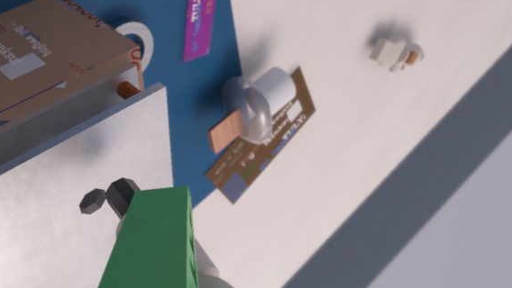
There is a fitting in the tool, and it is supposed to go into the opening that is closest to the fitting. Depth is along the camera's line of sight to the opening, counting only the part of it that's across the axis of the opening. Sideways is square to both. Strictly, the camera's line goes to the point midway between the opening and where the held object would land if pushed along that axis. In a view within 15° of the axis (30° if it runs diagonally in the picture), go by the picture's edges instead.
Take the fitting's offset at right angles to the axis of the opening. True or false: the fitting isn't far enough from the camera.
True
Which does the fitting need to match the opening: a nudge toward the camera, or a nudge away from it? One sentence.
It needs a nudge away from the camera.
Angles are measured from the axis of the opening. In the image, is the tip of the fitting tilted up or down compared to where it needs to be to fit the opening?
up
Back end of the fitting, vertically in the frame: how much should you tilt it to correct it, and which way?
6.6°, up
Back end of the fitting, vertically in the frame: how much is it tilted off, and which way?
6.6°, down
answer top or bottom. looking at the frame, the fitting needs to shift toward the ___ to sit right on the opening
bottom
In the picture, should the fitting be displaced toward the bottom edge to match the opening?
Yes
